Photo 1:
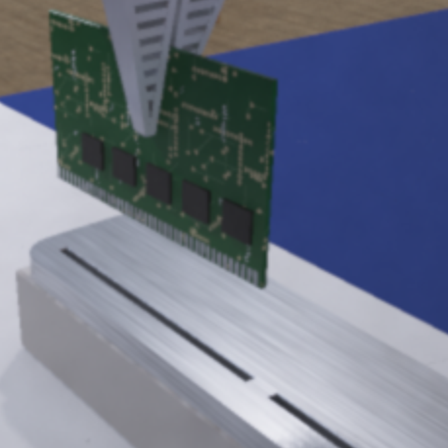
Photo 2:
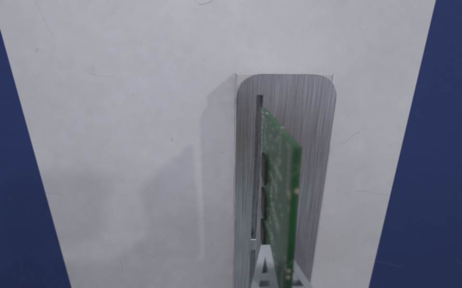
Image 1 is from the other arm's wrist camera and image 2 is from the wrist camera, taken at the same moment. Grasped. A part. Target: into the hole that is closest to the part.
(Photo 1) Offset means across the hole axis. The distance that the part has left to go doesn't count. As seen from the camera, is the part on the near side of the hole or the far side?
near
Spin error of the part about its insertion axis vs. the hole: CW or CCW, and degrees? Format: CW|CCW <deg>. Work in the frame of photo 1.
CCW 2
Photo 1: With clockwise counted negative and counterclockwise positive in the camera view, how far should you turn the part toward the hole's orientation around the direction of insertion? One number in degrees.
-2°
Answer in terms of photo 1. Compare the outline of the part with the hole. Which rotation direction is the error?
Counterclockwise
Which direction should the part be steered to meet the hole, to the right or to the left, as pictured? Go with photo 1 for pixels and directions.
It should be steered to the left.
